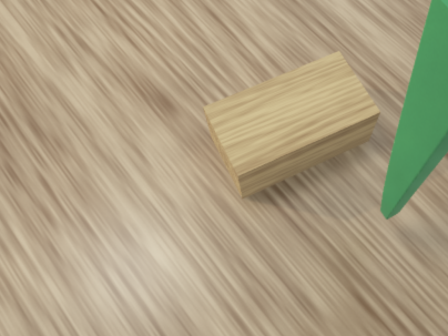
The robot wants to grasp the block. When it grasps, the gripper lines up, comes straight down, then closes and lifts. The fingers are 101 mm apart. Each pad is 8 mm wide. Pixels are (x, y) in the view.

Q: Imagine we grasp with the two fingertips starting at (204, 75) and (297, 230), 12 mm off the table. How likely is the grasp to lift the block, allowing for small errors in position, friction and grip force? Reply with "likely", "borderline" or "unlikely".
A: likely
